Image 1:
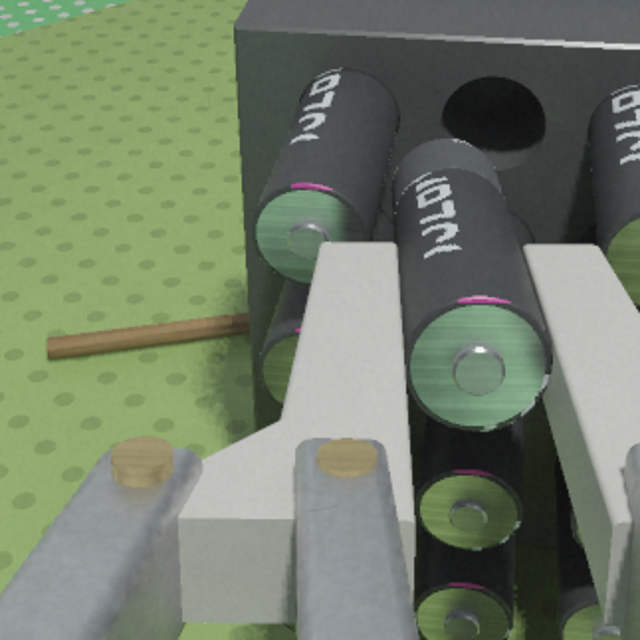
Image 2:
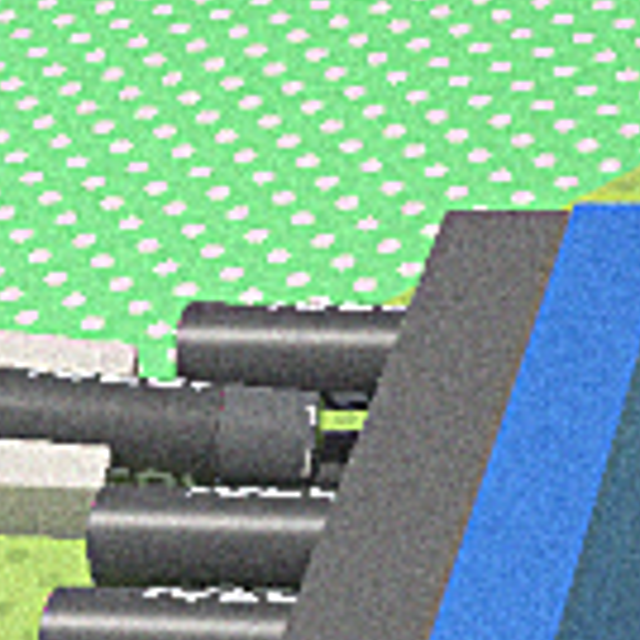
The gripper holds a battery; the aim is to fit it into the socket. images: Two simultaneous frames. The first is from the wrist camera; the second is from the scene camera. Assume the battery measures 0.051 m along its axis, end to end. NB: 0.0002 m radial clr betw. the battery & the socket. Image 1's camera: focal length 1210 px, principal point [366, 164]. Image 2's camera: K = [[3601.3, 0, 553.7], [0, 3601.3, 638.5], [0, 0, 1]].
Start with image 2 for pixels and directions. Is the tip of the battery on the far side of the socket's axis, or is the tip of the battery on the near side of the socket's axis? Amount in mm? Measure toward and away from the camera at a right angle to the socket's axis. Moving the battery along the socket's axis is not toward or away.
7 mm to the far side

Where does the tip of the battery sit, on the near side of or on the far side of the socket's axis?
Far side

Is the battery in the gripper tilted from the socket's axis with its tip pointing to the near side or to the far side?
Far side

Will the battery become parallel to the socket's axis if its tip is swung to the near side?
Yes
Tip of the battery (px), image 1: [444, 188]
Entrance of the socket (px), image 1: [493, 124]
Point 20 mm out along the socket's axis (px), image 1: [487, 193]
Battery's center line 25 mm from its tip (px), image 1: [458, 262]
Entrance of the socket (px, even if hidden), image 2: [396, 450]
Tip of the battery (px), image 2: [318, 446]
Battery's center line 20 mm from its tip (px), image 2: [165, 434]
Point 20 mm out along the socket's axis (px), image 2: [246, 447]
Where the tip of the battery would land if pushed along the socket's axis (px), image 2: [409, 448]
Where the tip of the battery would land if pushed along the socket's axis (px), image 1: [450, 146]
